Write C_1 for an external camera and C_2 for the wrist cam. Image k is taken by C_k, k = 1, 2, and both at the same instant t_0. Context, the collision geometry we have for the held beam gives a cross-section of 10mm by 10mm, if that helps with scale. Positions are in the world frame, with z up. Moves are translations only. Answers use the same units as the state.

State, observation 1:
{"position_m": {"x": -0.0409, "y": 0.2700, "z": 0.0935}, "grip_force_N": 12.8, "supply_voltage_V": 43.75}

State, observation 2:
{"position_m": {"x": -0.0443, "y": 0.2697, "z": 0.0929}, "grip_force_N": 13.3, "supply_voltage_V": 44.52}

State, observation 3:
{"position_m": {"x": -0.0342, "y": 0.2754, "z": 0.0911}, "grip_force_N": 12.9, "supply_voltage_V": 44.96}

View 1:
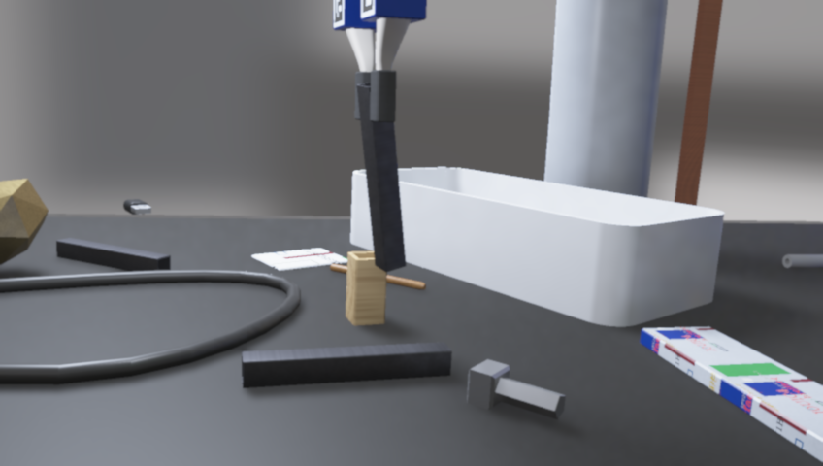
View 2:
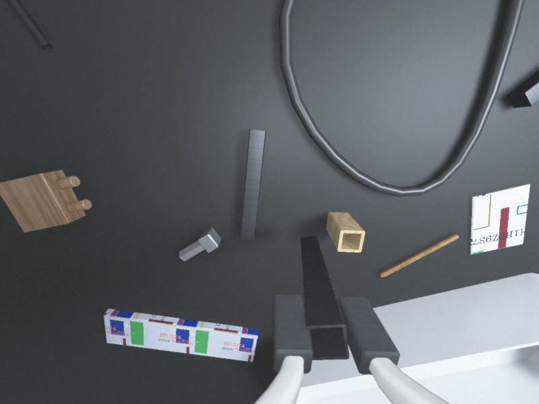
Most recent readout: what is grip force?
12.9 N
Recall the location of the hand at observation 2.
{"x": -0.0443, "y": 0.2697, "z": 0.0929}
